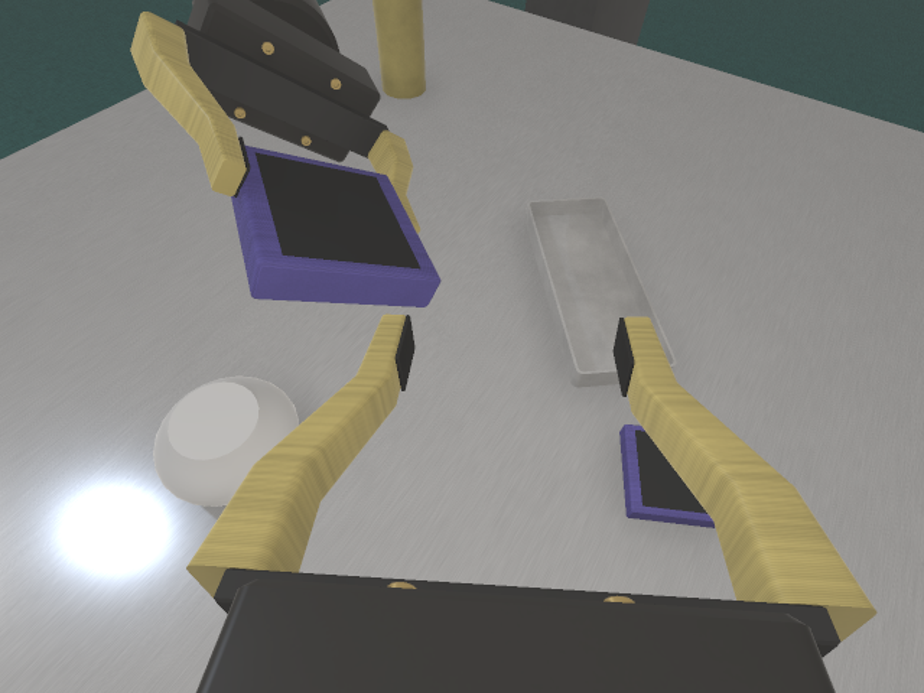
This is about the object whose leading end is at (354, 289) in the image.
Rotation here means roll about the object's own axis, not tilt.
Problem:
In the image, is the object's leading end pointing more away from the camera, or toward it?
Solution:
toward
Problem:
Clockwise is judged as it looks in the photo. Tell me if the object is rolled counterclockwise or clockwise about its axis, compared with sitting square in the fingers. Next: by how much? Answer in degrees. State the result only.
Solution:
counterclockwise, 12°
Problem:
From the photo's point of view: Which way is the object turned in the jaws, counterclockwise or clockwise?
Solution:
counterclockwise
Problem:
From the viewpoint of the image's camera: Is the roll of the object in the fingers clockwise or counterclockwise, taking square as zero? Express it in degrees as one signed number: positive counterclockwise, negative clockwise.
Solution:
12
